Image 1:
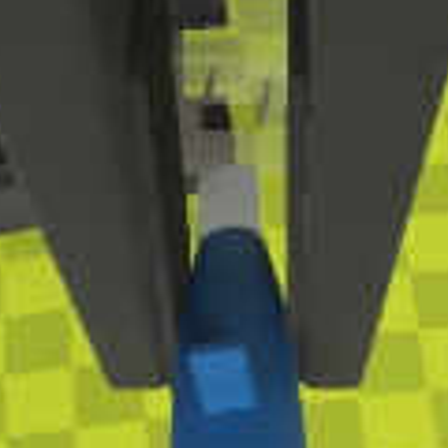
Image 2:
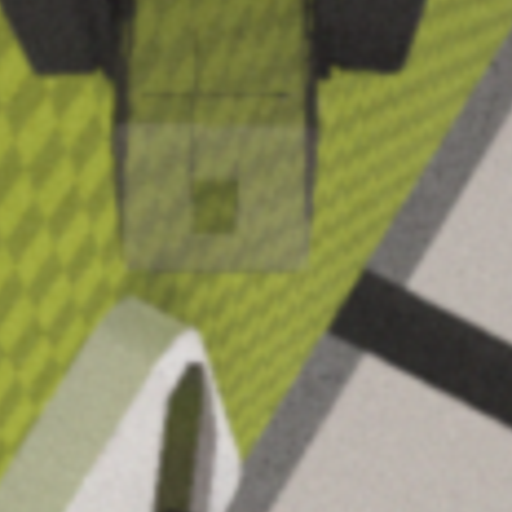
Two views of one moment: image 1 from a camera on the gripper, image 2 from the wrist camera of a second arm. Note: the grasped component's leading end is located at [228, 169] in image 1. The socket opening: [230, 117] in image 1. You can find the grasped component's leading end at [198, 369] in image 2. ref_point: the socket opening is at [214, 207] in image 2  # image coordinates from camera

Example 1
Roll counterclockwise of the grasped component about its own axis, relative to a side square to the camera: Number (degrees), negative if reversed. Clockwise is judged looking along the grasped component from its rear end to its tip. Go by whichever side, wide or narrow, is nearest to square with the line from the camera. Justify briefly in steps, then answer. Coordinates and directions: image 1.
Across its tip, its midline runs from [216, 171] to [240, 167]
Square to the camera, that would run from [216, 169] to [241, 168]
So it's rolled about 9° counterclockwise
Answer: 9
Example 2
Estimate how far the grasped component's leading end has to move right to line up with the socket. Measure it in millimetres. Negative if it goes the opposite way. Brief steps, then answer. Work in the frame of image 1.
Tip at [228, 169], socket at [230, 117]
Gap along the axis ≈ 10.4 mm
Pushed straight in, it lands at [240, 124]
Its miss has a component of 11.8 px right
Scale that way ≈ 11.2 px/mm
Offset = 11.8 / 11.2 = 1.1 mm
Answer: -1.1
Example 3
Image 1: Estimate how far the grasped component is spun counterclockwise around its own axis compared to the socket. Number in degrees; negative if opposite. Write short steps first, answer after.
Across its tip, its midline runs from [216, 171] to [240, 167]
Matched to the socket, that would run from [216, 169] to [241, 168]
So it's rolled about 9° counterclockwise
Answer: 9
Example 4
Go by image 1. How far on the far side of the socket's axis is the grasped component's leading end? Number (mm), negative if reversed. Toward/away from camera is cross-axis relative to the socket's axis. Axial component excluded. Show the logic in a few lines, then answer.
Image 1: tip at [228, 169], socket at [230, 117]
Image 2: tip at [198, 369], socket at [214, 207]
Let g be the gap along the axis, d the offset away from image 1's camera, and s the offset to the right in image 1
s ≈ 1.1 mm
In image 1 it looks 4.3 mm out along the axis: 0.37 g + 0.93 d - 0.01 s = 4.3
In image 2 it looks 9.0 mm out along the axis: 0.81 g - 0.15 d + 0.56 s = 9.0
Solving: g = 10.4 mm, d = 0.5 mm
Answer: 0.5
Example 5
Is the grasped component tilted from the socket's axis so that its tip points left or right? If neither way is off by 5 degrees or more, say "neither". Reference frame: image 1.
Left
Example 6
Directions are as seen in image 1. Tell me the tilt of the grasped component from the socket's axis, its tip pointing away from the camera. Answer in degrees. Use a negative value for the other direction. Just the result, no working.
-4
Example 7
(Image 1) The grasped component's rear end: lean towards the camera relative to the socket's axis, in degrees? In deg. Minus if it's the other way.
-4
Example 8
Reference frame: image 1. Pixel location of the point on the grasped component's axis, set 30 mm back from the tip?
[235, 387]
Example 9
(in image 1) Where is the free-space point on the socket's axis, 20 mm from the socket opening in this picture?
[204, 208]
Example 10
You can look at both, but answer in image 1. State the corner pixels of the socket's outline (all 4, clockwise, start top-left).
[198, 103], [261, 104], [261, 131], [199, 130]
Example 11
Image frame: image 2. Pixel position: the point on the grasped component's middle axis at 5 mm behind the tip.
[188, 453]
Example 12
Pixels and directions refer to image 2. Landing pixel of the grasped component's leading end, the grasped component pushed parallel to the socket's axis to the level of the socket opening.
[202, 215]
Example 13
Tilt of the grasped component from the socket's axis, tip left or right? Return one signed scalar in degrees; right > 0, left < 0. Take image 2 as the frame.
6
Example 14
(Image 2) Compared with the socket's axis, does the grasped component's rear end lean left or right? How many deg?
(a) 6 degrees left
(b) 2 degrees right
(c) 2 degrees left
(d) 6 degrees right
a
